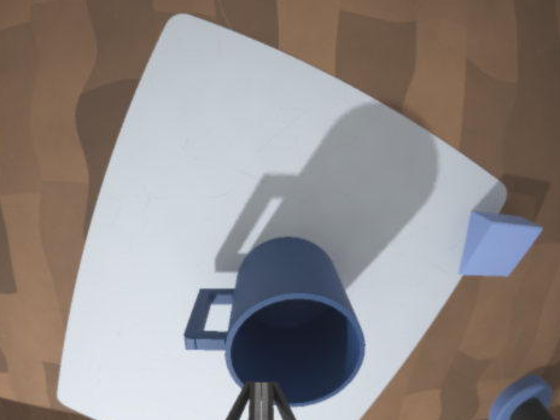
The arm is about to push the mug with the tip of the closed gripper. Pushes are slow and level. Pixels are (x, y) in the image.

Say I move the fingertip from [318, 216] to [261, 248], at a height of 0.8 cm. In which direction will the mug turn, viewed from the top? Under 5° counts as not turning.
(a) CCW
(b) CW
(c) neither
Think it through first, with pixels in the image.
In the image, it goes mostly left.
The center of mass is at [282, 310]. Projected to the push's height, it's at [280, 289].
The push's line passes above the center of mass.
Pushing left, above the center of mass, turns it counterclockwise.
Answer: a
